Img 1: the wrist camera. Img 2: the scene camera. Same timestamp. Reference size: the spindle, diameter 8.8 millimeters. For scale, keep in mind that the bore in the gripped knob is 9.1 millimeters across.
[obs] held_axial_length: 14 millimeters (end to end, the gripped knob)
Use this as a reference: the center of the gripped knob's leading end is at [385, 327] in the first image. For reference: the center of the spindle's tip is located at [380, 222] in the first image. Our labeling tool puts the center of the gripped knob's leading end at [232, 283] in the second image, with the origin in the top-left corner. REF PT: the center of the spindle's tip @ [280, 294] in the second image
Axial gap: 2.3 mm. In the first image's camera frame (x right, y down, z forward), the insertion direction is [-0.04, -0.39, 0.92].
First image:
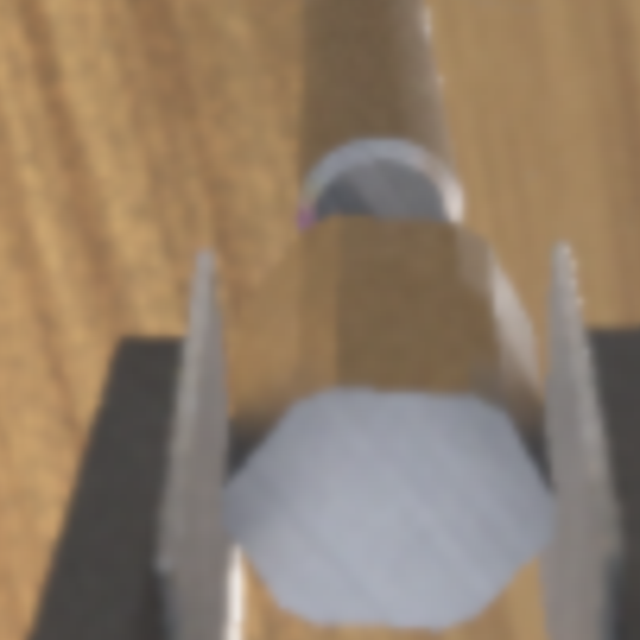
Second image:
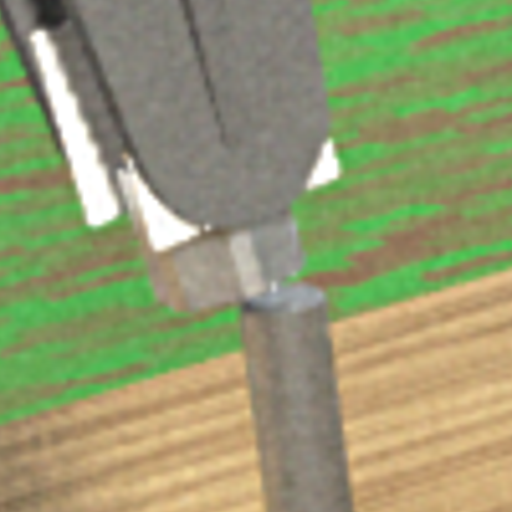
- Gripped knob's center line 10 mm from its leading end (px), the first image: [388, 453]
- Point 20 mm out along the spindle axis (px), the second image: [253, 95]
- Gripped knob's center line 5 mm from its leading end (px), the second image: [217, 235]
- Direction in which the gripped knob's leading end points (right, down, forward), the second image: [0.25, 0.91, 0.34]
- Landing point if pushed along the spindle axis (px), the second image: [235, 305]
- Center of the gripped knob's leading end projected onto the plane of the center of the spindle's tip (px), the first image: [383, 307]
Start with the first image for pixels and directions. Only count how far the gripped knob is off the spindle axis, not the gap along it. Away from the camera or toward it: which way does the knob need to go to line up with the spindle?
toward
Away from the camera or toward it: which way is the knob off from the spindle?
away
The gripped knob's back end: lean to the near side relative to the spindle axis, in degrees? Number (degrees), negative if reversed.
-8.6
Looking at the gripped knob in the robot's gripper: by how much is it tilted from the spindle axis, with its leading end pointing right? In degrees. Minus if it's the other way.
1.8
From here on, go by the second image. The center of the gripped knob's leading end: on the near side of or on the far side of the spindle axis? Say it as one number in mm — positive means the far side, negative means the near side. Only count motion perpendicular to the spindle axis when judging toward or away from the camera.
-2
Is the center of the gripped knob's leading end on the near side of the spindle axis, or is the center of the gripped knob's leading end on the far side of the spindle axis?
Near side
